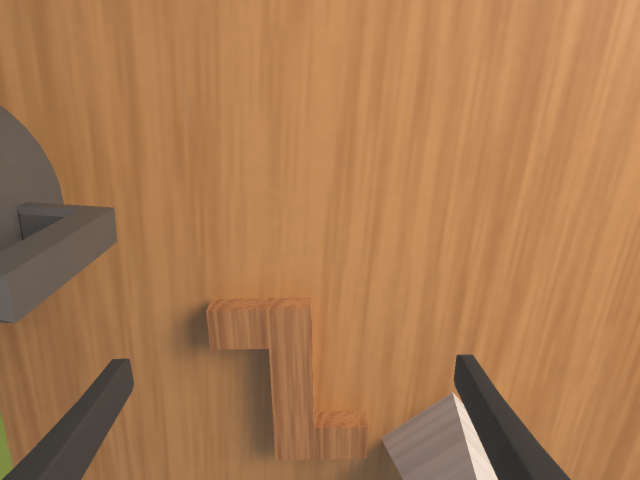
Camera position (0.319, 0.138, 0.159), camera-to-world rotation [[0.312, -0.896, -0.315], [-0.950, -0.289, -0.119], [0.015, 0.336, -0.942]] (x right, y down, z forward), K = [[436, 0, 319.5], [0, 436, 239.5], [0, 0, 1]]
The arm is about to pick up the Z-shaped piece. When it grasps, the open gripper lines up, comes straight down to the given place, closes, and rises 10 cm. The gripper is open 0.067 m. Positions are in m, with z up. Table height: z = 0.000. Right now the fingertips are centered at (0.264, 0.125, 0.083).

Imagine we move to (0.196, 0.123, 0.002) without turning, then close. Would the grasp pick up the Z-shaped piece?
Yes.

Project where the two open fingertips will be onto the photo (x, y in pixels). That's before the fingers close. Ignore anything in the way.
(181, 383) and (336, 381)

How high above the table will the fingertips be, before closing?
0.002 m

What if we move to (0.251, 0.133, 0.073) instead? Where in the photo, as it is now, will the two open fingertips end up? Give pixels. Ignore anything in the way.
(104, 383) and (388, 380)
